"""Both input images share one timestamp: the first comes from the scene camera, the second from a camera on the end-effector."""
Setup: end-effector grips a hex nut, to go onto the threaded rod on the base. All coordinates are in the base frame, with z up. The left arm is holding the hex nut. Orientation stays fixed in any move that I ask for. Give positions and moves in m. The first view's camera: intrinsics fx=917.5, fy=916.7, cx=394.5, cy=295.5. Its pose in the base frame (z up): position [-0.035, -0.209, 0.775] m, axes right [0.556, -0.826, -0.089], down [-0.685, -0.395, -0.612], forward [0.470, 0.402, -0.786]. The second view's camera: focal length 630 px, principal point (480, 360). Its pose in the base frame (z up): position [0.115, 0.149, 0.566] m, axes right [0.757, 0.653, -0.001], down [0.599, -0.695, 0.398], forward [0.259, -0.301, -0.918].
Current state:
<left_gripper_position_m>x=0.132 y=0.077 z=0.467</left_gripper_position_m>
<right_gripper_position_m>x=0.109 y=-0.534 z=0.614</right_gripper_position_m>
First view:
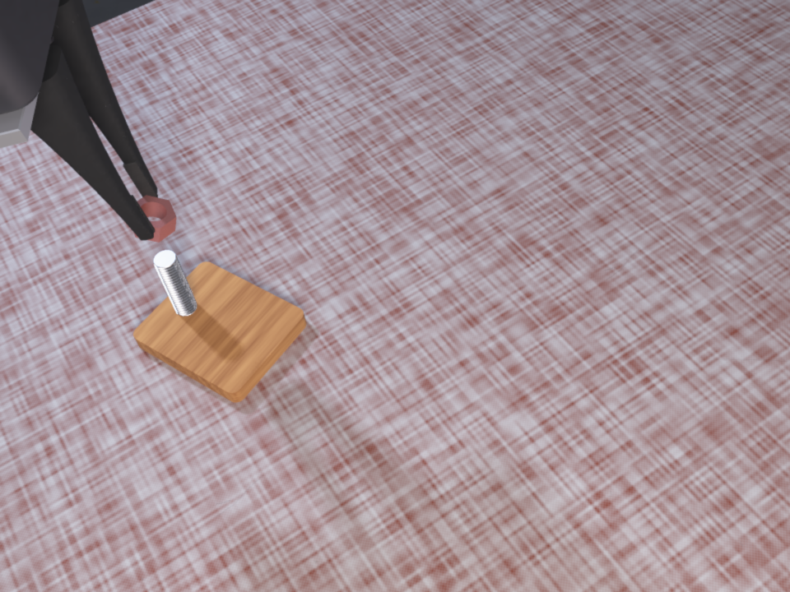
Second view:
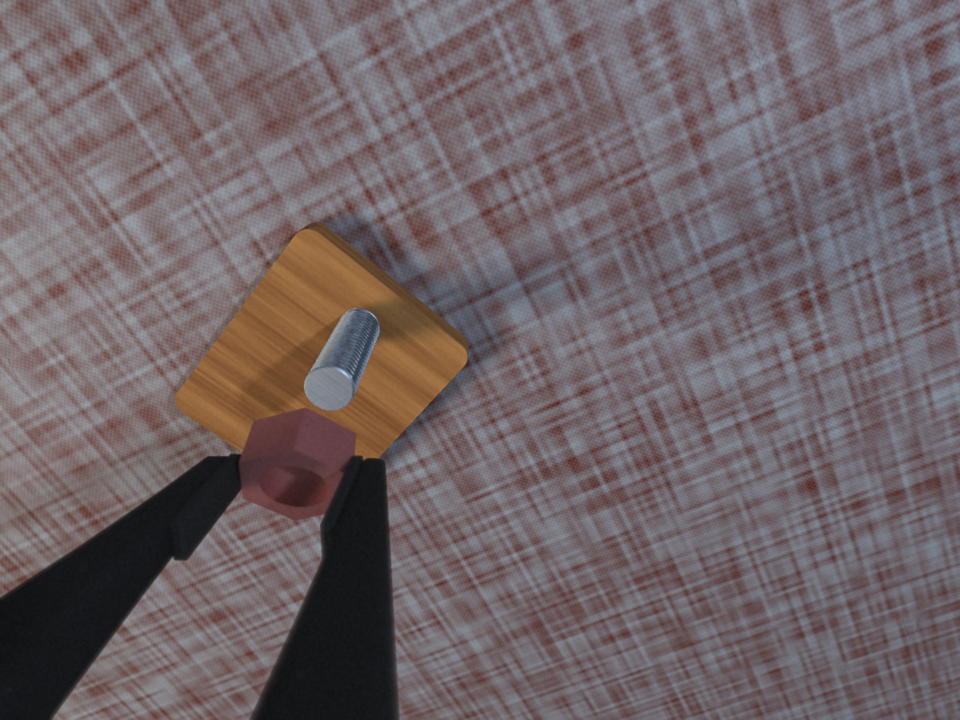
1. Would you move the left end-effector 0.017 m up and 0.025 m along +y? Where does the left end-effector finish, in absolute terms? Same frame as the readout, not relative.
x=0.132 y=0.102 z=0.484
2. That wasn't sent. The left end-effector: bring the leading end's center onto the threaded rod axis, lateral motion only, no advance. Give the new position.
x=0.131 y=0.077 z=0.467
